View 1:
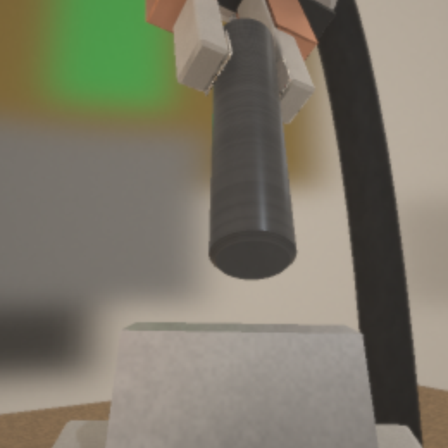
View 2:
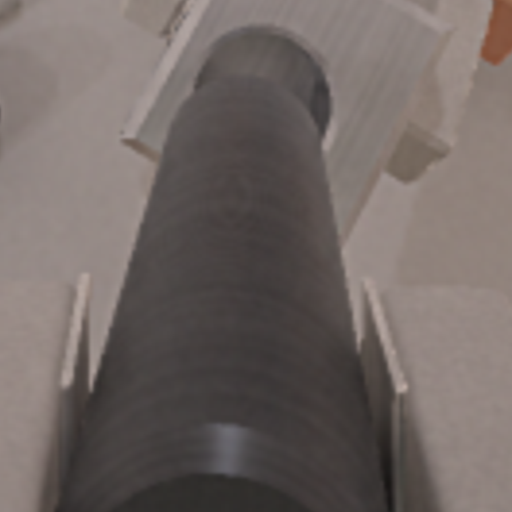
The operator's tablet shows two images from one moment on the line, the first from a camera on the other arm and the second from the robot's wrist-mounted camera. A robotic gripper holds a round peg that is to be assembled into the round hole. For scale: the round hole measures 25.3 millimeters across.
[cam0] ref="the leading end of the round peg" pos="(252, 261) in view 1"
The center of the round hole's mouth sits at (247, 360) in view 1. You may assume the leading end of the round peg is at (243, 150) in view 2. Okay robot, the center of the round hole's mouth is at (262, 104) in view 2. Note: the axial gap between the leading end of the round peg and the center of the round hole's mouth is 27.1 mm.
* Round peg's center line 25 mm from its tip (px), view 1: (250, 190)
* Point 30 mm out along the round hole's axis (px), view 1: (245, 243)
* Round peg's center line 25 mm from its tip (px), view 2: (240, 206)
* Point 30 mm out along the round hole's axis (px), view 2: (272, 133)
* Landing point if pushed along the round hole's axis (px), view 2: (238, 122)
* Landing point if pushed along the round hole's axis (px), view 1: (255, 365)

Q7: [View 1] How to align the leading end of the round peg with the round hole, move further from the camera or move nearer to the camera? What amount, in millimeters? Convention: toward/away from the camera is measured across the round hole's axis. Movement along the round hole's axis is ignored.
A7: 5 mm nearer

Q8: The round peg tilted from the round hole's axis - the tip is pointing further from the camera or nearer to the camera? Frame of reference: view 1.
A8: Nearer

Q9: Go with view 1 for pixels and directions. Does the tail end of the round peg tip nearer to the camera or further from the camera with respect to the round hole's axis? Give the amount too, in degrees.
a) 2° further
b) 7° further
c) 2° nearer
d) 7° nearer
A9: b

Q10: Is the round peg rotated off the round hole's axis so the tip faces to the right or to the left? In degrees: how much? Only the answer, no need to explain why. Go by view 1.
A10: 1° right
